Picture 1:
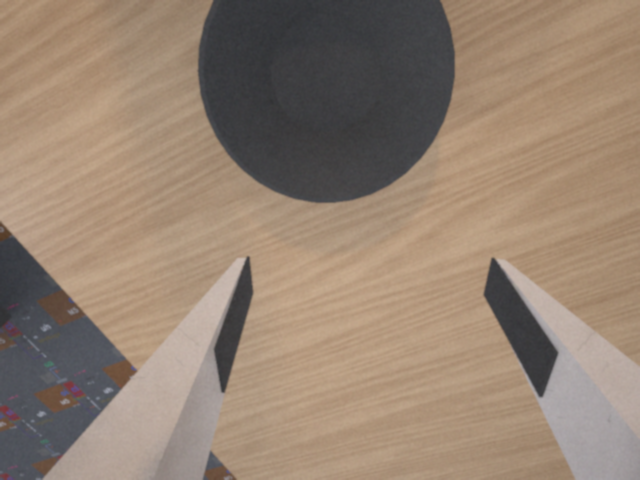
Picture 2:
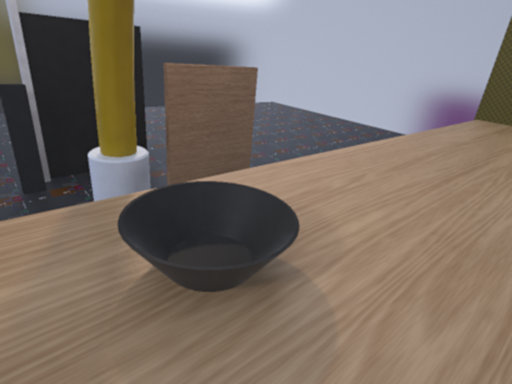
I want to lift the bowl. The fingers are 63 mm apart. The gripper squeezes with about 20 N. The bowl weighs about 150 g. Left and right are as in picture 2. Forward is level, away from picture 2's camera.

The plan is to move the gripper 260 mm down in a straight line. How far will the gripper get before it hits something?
About 198 mm
